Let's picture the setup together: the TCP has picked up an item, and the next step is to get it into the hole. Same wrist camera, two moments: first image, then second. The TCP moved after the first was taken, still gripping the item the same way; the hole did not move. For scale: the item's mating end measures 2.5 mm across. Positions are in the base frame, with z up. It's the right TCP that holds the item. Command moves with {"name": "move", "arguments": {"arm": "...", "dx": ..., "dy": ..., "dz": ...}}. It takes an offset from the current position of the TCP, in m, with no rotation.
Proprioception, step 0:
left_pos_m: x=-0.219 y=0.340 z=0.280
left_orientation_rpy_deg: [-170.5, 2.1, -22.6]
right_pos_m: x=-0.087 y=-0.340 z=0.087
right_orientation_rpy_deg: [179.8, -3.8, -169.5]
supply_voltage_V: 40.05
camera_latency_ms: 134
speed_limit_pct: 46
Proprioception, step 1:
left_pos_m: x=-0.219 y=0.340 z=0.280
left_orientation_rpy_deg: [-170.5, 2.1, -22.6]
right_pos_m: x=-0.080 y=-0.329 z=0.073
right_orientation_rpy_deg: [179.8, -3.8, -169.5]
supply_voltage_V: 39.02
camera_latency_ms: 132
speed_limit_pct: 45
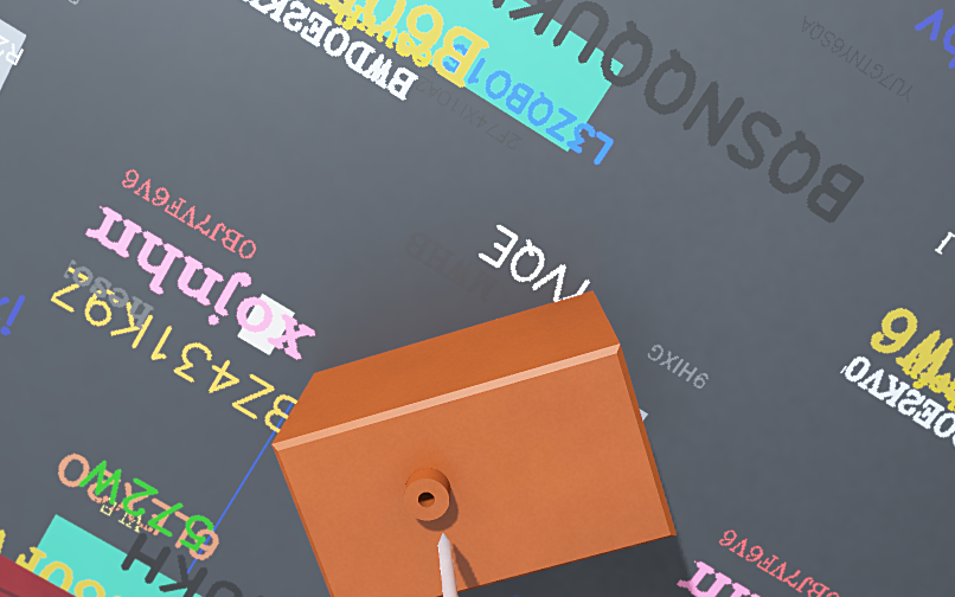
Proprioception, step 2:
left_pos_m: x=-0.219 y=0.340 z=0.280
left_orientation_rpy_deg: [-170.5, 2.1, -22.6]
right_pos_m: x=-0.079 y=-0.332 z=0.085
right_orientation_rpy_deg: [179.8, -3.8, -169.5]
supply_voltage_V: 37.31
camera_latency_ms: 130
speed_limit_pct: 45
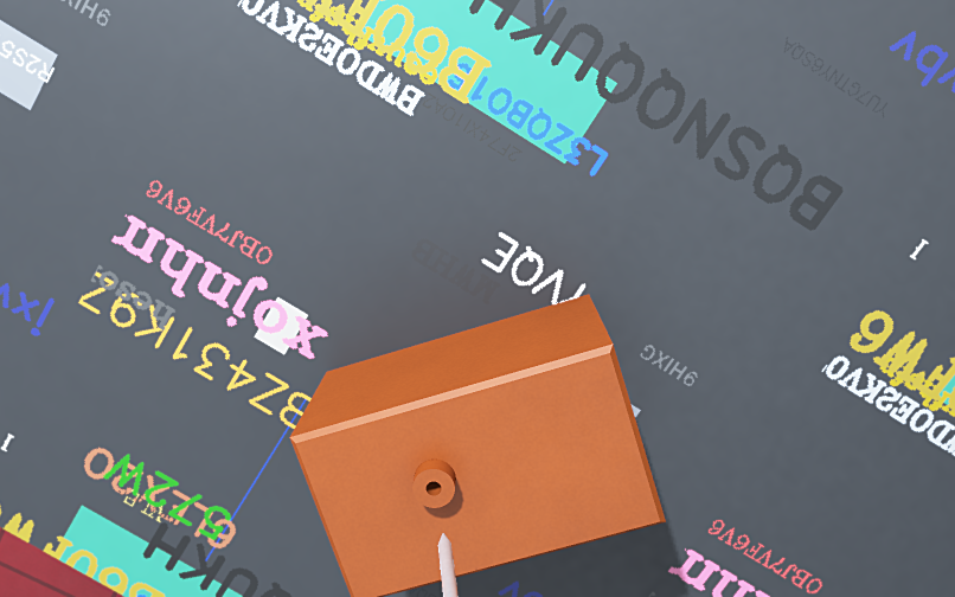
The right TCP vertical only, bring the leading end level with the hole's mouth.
{"name": "move", "arguments": {"arm": "right", "dx": 0.000, "dy": 0.000, "dz": -0.012}}

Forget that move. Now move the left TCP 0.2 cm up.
{"name": "move", "arguments": {"arm": "left", "dx": 0.000, "dy": 0.000, "dz": 0.002}}

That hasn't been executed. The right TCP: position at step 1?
x=-0.080 y=-0.329 z=0.073
